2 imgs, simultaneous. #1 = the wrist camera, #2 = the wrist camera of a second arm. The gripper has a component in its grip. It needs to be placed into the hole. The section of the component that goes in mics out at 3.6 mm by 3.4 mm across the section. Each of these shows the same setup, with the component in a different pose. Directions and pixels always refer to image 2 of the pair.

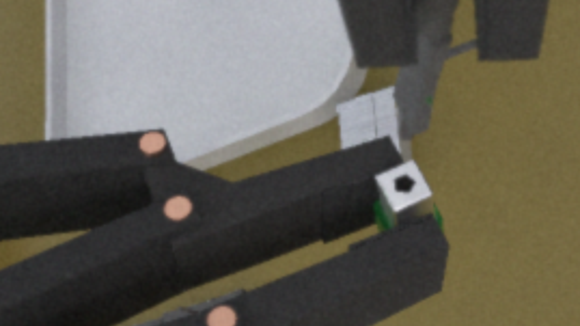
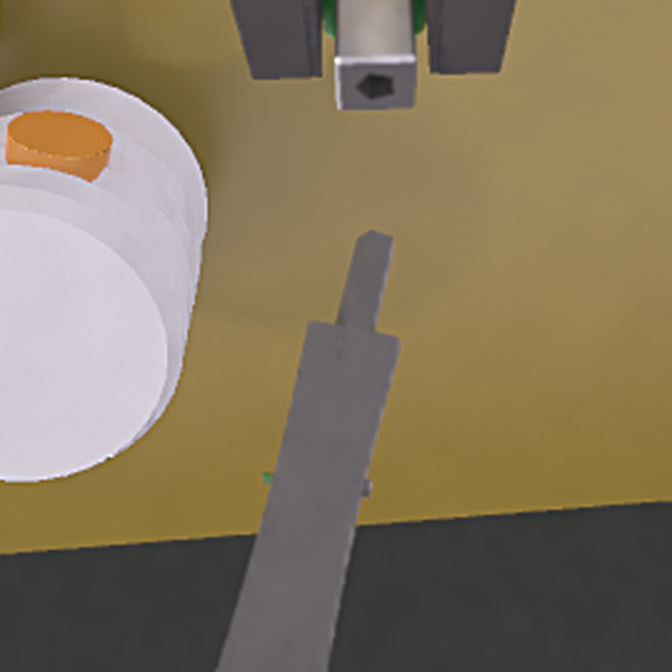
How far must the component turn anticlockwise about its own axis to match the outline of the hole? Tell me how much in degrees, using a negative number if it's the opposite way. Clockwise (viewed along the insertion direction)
0.3

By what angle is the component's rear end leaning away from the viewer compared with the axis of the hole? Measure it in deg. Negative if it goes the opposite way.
2.6

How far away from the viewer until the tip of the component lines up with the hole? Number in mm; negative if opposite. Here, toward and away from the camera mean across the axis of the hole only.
-1.5

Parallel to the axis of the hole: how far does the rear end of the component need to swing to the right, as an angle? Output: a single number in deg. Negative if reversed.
13.1

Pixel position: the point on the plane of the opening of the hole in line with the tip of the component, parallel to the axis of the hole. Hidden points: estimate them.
[373, 96]

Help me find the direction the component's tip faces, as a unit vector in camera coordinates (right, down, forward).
[0.22, -0.74, 0.63]

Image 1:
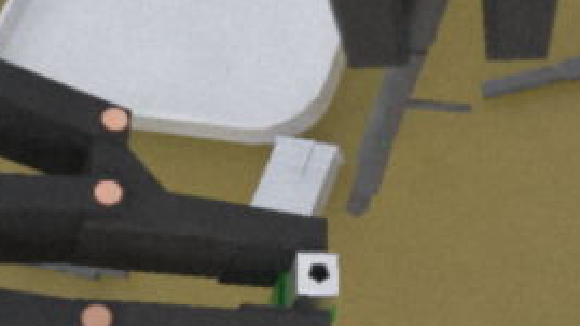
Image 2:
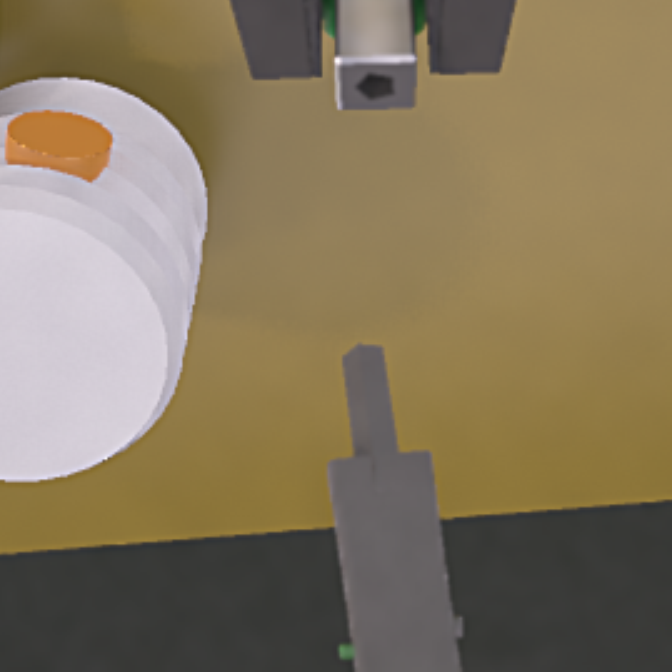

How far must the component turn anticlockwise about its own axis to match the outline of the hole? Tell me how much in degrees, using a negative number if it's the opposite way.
3.0

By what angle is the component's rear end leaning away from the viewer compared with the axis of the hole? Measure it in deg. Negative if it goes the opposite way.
-2.6

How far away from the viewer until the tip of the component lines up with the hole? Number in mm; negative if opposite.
0.1

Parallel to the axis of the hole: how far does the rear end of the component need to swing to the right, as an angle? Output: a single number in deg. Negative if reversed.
-6.2

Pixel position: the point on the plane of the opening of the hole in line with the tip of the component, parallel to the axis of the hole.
[360, 86]

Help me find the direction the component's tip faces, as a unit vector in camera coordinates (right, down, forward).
[-0.11, -0.69, 0.72]
